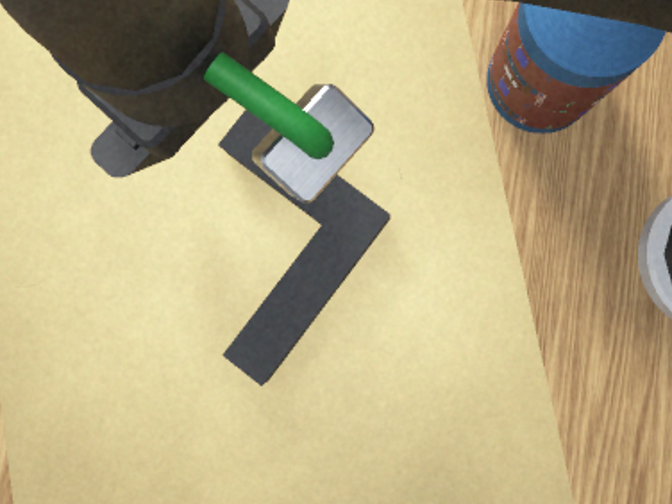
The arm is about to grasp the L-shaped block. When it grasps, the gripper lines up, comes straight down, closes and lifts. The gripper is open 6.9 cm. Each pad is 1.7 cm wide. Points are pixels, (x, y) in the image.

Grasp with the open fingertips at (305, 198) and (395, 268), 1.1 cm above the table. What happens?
A finger hits the L-shaped block on the way in.
